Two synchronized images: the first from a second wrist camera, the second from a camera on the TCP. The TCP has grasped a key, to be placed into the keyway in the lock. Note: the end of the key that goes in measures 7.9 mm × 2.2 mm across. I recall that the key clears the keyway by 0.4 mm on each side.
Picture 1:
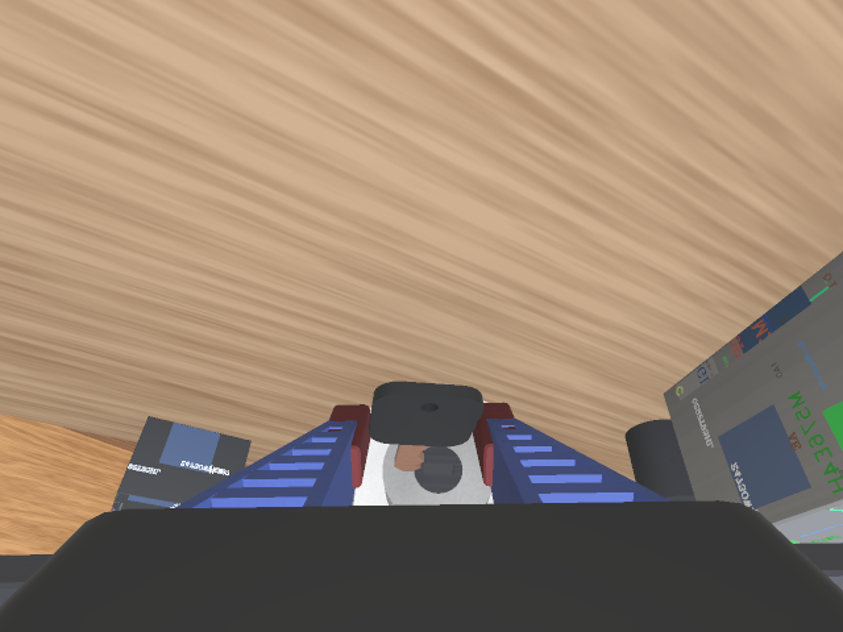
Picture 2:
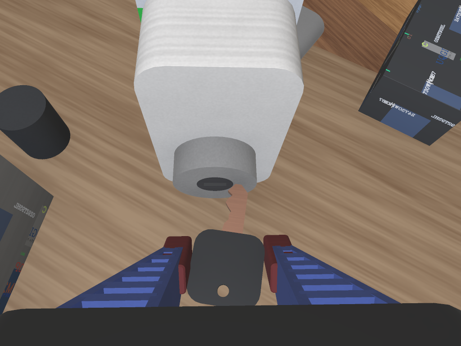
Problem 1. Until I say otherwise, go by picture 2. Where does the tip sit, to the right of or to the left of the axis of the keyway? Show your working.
Tip at [238, 185], keyway at [214, 184]
Gap along the axis ≈ 0.4 mm
Pushed straight in, it lands at [238, 184]
Its miss has a component of 23.5 px to the right
Scale that way ≈ 2.63 px/mm
Offset = 23.5 / 2.63 = 8.9 mm
Answer: right

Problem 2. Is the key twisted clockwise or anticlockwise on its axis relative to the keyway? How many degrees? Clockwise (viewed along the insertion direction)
anticlockwise, 3°

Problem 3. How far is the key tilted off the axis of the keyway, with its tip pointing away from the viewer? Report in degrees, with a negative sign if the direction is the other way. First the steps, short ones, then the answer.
If it were straight, the key would be seen about 69° from end-on
It's seen about 70° from end-on
Its back end leans 70 - 69 = 1° away from the viewer, so its tip points toward the viewer
Answer: -1

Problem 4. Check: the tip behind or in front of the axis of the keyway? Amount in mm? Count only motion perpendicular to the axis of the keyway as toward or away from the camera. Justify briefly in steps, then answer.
Picture 2: tip at [238, 185], keyway at [214, 184]
Picture 1: tip at [406, 467], keyway at [438, 468]
Let g be the gap along the axis, d the offset away from picture 2's camera, and s the offset to the right in picture 2
s ≈ 8.9 mm
In picture 2 it looks 0.3 mm out along the axis: 0.93 g + 0.37 d - 0.01 s = 0.3
In picture 1 it looks -0.3 mm out along the axis: 0.35 g + 0.93 d - 0.09 s = -0.3
Solving: g = 0.2 mm, d = 0.4 mm
Answer: behind, 0.4 mm

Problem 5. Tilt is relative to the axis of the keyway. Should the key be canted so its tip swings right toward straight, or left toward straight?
Left

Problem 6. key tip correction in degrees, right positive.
-9
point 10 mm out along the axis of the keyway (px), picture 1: [439, 455]
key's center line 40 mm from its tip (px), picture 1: [430, 397]
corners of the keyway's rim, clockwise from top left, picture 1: [423, 463], [453, 464], [453, 474], [422, 473]
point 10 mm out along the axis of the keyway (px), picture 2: [214, 209]
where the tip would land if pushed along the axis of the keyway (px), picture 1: [406, 468]

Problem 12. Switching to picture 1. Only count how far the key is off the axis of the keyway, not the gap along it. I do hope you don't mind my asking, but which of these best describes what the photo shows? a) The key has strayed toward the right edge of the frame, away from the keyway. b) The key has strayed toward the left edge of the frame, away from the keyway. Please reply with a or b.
b

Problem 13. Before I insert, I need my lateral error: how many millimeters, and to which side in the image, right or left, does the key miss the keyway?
8.9 mm, left
